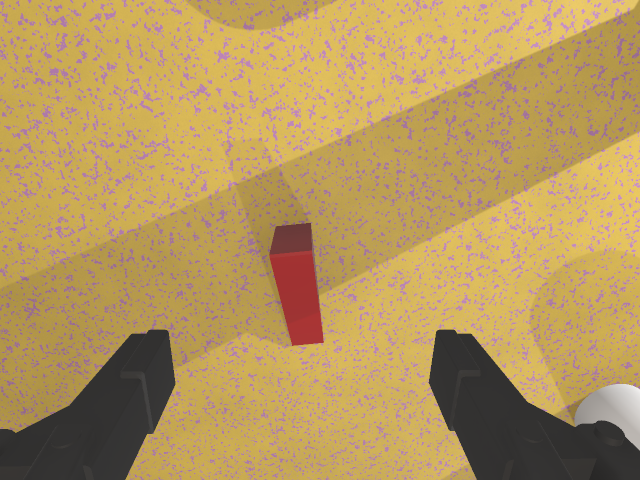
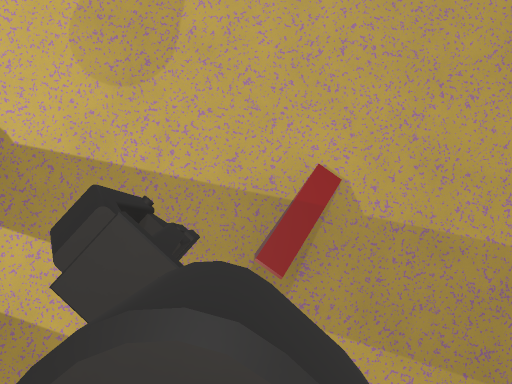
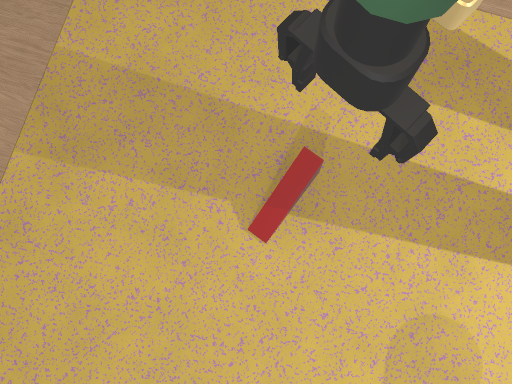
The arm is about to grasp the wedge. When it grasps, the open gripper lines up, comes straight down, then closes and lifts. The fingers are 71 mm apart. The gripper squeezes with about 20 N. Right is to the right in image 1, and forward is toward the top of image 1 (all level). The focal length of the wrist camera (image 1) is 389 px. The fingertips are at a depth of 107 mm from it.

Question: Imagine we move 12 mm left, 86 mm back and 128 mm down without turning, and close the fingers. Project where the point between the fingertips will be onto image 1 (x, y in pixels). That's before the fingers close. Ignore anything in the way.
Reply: [288, 343]

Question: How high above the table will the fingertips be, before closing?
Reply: 19 mm

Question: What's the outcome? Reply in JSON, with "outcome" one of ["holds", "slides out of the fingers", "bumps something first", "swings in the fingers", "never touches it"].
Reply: {"outcome": "never touches it"}
